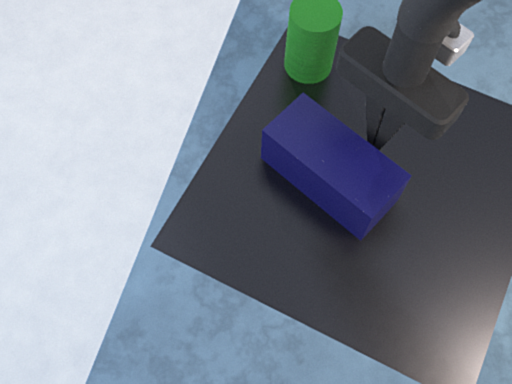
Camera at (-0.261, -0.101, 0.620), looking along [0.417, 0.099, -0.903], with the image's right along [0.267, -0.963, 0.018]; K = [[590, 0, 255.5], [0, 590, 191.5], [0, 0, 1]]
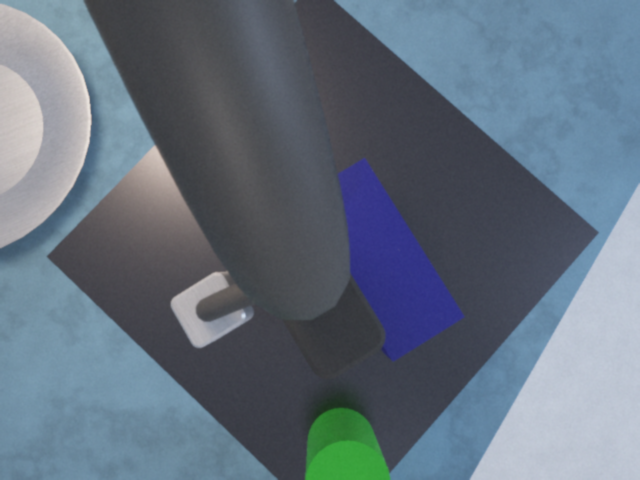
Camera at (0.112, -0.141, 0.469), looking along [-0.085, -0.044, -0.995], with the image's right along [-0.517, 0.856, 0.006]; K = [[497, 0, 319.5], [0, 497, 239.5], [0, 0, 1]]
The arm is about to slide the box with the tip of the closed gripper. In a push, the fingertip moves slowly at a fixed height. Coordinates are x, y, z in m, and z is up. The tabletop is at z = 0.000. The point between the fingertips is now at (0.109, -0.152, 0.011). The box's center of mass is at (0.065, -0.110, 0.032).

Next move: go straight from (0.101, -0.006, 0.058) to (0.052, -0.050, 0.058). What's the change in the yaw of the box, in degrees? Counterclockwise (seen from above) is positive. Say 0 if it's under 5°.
16
